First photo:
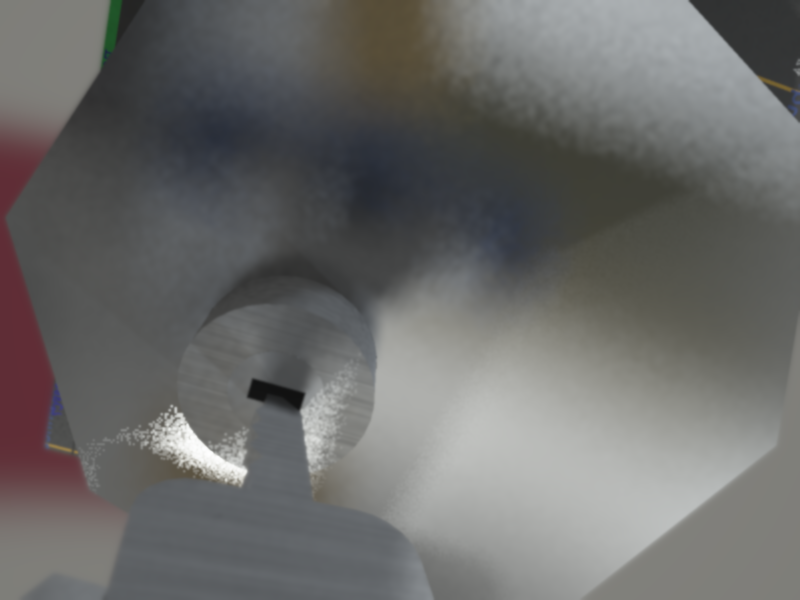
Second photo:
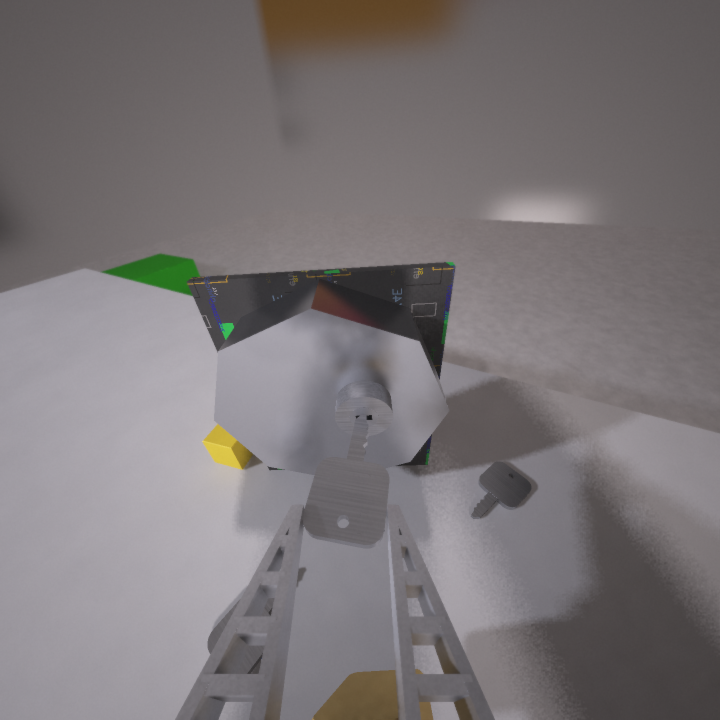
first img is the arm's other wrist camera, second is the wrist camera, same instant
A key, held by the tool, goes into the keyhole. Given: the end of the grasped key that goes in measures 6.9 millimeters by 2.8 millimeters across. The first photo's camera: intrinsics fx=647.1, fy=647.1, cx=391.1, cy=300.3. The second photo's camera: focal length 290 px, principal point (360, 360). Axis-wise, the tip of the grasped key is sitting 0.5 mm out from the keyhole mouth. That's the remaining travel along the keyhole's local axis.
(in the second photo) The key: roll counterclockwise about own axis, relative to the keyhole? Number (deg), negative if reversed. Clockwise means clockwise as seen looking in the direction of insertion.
-3.4

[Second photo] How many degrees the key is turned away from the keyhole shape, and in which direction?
3.4° clockwise

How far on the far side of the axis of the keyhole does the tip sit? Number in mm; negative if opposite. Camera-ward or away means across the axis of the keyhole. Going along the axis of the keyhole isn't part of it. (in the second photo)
-1.3

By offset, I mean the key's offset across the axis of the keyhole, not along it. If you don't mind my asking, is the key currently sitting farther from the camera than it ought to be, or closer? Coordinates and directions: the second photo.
closer
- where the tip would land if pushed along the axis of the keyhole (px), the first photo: (272, 402)
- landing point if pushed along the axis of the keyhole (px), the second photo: (364, 415)
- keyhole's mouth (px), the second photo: (364, 417)

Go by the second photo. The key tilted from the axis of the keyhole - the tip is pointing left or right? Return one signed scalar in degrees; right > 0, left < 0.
+9.9

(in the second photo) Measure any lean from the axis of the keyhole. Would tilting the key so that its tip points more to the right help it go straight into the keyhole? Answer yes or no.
no
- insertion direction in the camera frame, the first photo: [0.00, -0.37, 0.93]
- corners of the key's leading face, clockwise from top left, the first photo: (267, 393), (282, 397), (276, 415), (260, 411)
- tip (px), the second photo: (364, 416)
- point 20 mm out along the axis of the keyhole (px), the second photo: (364, 456)
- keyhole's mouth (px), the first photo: (276, 395)
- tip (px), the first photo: (271, 404)
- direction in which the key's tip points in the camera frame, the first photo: [-0.19, -0.34, 0.92]
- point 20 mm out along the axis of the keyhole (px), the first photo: (244, 494)

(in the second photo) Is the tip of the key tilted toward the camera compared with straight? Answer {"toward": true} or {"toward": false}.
{"toward": true}

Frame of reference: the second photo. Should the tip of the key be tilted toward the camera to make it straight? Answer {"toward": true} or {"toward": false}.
{"toward": false}
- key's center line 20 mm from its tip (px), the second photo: (356, 458)

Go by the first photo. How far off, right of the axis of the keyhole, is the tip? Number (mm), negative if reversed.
-0.2
